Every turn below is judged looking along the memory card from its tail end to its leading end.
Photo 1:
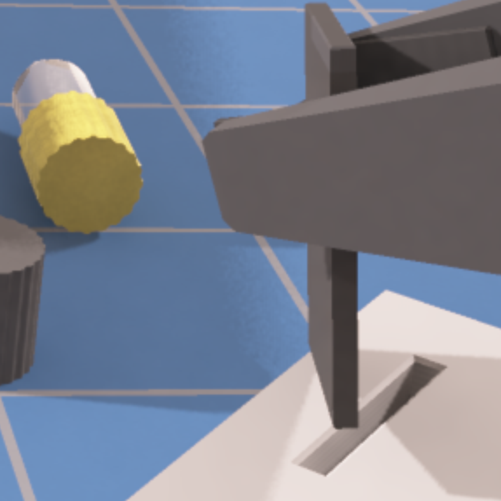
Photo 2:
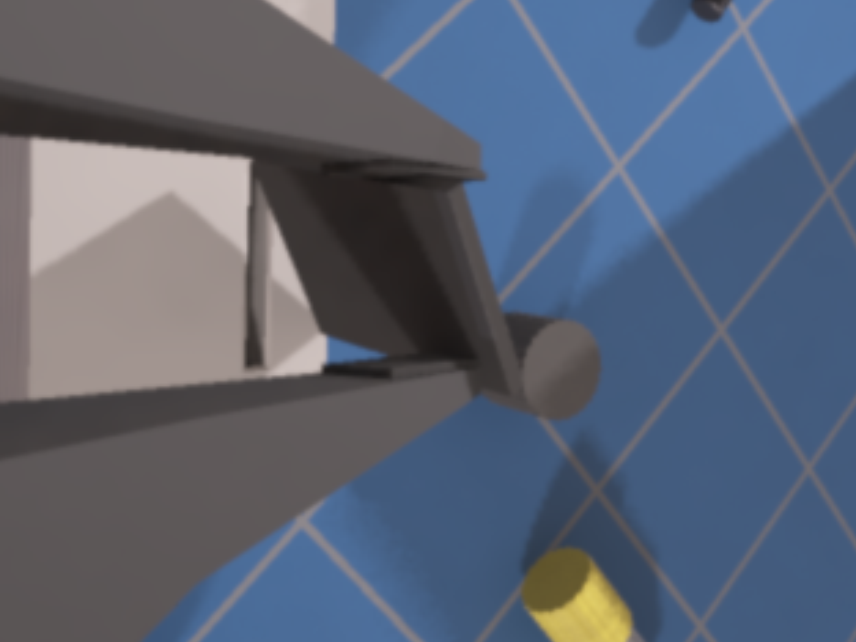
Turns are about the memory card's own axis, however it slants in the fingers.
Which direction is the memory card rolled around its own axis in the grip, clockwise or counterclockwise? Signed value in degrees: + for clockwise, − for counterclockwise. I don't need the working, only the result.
-32
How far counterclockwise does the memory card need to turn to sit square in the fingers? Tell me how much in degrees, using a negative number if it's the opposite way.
-32
